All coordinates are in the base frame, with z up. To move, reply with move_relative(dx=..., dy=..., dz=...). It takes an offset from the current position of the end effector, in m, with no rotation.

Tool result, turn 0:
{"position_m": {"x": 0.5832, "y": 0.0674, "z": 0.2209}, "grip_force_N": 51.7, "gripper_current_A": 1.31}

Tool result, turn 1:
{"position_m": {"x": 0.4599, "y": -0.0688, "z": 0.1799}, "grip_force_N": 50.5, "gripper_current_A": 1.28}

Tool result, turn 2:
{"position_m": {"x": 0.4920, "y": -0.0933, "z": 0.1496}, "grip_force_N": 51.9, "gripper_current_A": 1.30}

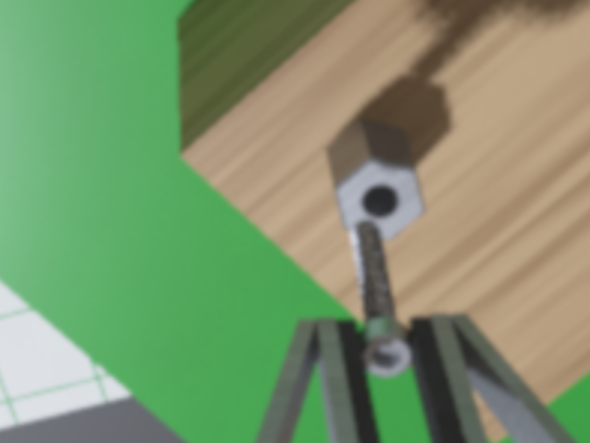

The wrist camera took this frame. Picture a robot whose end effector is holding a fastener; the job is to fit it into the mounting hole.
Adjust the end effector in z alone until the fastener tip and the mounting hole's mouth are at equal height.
move_relative(dx=0.0000, dy=0.0000, dz=-0.0076)

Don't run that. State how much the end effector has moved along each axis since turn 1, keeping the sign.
{"x": 0.0321, "y": -0.0245, "z": -0.0303}

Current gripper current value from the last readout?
1.30 A
